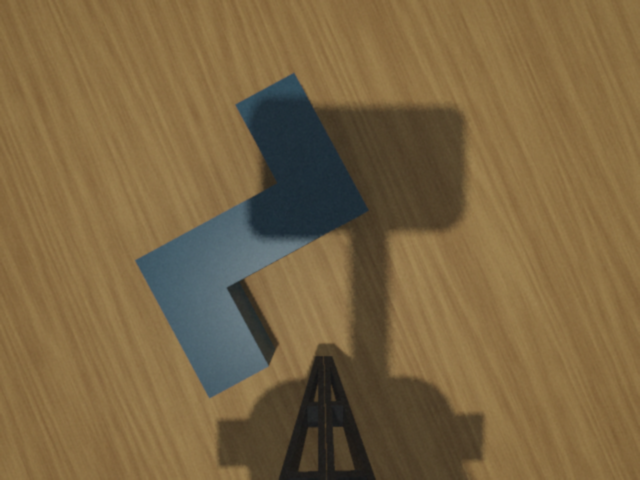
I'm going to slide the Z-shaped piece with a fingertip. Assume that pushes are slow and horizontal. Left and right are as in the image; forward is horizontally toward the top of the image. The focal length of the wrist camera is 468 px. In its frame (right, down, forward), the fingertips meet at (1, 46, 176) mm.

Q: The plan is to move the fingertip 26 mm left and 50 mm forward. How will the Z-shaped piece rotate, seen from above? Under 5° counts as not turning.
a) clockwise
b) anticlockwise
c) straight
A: c
